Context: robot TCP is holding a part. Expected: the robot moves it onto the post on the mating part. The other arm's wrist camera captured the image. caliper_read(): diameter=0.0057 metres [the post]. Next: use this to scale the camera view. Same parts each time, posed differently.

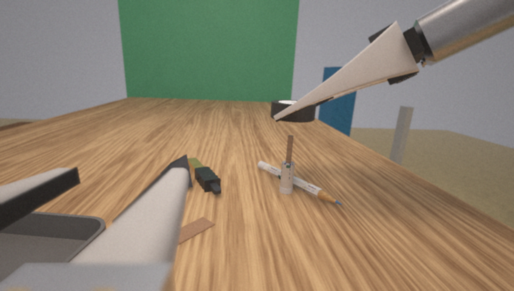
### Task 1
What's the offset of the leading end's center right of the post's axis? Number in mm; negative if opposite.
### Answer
0.0
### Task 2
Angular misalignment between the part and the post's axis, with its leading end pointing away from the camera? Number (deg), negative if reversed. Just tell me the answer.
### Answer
0
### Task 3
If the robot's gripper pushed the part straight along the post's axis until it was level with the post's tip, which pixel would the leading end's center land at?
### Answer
(290, 135)
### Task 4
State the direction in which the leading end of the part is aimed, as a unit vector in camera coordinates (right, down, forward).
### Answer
[-0.05, 0.96, 0.28]

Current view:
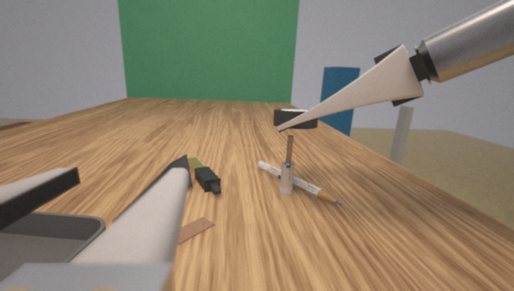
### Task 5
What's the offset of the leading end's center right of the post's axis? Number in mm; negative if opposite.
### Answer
+3.4
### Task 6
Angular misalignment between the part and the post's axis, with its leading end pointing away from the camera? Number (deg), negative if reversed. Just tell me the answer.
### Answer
-5
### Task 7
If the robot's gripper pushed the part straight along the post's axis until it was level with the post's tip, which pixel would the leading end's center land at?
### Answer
(294, 136)
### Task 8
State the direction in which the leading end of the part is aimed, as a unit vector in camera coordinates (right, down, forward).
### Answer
[-0.03, 0.98, 0.20]

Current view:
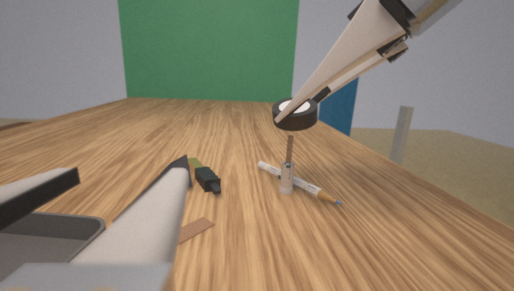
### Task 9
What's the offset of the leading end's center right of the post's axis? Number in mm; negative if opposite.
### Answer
+2.9
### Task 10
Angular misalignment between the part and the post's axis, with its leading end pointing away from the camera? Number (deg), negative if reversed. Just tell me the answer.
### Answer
+18
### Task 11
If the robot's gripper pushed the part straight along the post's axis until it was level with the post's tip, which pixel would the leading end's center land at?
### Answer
(293, 135)
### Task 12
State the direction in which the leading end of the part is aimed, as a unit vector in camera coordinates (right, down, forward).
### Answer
[0.13, 0.83, 0.54]

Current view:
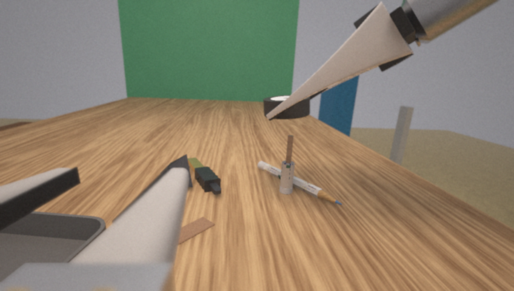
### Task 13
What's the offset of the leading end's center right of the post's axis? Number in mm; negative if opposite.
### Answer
-5.5
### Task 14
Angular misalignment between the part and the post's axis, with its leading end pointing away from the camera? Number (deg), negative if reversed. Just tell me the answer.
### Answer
+2
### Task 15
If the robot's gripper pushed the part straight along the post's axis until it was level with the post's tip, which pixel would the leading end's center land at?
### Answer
(284, 137)
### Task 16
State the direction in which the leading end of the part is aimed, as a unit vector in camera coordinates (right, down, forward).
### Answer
[0.06, 0.95, 0.31]

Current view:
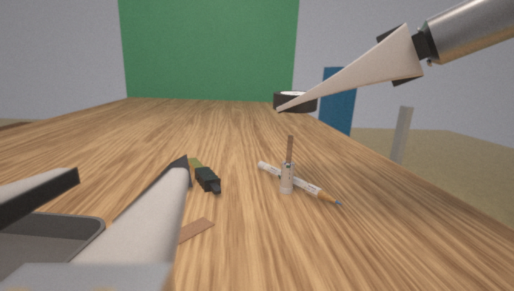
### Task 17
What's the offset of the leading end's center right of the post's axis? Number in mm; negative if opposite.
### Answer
+1.4
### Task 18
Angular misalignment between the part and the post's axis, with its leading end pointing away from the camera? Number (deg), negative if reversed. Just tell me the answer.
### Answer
+3
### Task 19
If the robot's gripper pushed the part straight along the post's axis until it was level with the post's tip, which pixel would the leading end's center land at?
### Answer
(292, 135)
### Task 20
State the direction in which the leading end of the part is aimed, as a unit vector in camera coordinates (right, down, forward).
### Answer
[-0.02, 0.95, 0.32]

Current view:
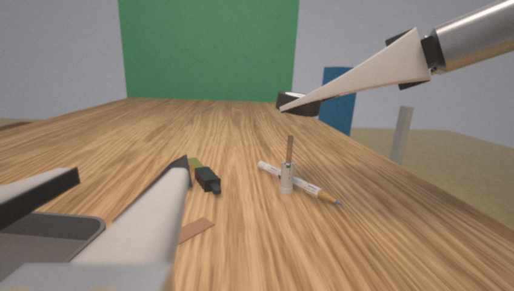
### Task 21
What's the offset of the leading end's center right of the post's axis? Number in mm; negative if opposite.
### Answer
+3.7
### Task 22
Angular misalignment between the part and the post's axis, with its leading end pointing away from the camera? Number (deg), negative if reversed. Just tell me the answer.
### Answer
+2
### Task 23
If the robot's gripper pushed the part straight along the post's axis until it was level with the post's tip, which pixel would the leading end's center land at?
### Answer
(294, 135)
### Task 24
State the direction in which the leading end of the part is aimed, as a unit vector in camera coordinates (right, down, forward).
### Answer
[-0.16, 0.93, 0.33]

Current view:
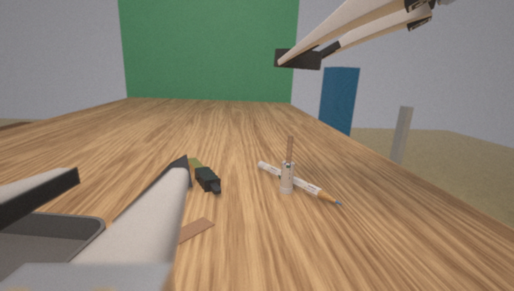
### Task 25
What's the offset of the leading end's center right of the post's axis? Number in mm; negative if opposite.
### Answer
-0.1
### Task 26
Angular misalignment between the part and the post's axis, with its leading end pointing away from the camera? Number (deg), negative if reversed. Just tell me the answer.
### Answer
+1
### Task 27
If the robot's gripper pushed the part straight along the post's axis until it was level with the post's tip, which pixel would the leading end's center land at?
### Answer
(290, 135)
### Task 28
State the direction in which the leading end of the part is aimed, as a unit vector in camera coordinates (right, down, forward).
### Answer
[-0.08, 0.95, 0.30]

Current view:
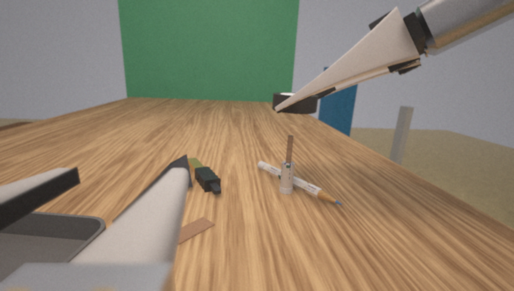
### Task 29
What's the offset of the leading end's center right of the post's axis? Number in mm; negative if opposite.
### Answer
+1.1
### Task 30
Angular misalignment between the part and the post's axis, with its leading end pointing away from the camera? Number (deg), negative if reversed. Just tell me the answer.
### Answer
0
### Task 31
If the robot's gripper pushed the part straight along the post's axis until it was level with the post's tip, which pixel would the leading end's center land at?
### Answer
(291, 135)
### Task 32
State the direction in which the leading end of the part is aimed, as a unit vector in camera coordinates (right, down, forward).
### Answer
[-0.05, 0.96, 0.28]
